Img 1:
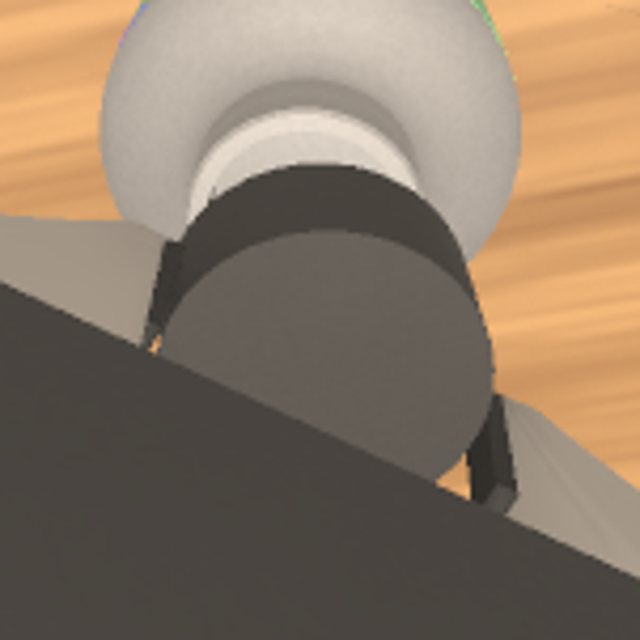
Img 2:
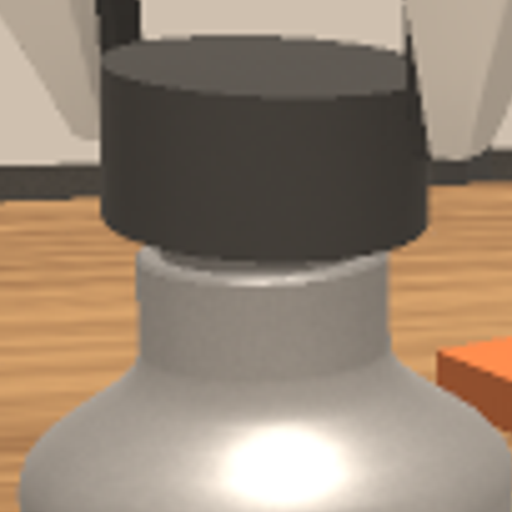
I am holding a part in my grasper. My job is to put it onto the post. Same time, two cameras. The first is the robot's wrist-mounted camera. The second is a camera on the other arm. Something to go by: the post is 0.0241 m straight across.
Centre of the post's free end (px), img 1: [304, 223]
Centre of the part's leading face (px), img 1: [316, 300]
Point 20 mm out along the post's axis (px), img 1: [301, 322]
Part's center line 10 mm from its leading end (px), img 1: [321, 355]
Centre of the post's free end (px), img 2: [262, 249]
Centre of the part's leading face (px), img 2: [265, 219]
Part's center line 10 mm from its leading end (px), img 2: [268, 111]
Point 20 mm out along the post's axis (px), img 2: [255, 37]
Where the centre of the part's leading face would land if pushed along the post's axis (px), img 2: [267, 264]
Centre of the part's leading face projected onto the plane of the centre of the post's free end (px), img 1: [316, 279]
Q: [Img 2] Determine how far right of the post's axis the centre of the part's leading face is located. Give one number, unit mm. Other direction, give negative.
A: +0.4
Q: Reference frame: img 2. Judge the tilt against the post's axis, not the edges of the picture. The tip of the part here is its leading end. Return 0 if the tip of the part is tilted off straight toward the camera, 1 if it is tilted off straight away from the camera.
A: 1
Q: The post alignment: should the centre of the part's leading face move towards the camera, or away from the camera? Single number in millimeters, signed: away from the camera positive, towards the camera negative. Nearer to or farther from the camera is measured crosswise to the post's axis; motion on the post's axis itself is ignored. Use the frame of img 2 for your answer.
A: +6.3
